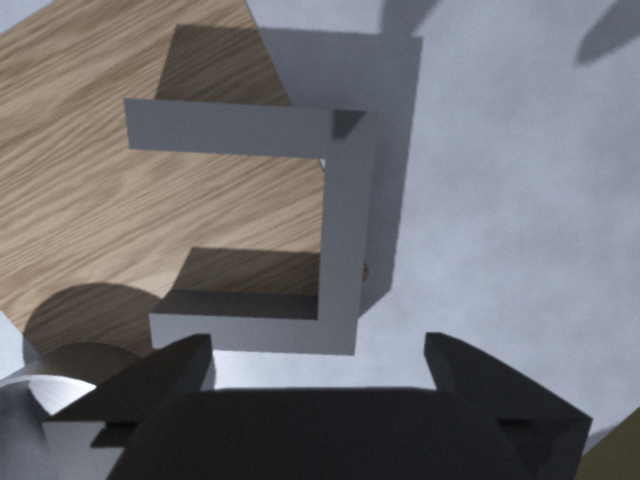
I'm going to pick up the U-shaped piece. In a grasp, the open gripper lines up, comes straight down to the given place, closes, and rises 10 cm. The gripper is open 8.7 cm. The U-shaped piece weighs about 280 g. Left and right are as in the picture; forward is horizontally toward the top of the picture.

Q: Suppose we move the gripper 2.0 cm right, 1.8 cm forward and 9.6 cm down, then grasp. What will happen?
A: It's held firmly, and lifts cleanly.

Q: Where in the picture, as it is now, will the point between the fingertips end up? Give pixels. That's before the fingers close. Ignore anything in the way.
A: [349, 231]

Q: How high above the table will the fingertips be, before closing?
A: 0.8 cm
